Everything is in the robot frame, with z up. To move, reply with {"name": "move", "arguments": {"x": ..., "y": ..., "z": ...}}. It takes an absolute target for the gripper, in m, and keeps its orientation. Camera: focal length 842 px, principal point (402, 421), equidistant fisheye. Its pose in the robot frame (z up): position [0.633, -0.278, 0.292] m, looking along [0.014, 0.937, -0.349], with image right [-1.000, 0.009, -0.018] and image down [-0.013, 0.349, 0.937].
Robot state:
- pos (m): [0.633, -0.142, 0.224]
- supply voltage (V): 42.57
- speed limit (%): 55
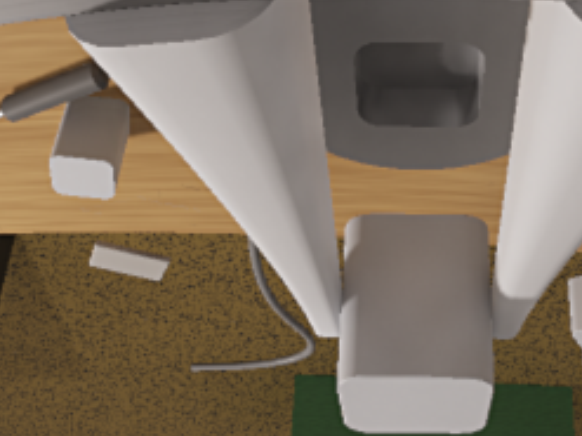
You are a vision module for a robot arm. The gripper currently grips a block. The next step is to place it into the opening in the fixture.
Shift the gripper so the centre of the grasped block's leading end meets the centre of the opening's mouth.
{"name": "move", "arguments": {"x": 0.633, "y": -0.142, "z": 0.182}}
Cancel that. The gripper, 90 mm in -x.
{"name": "move", "arguments": {"x": 0.543, "y": -0.142, "z": 0.224}}
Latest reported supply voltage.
42.57 V
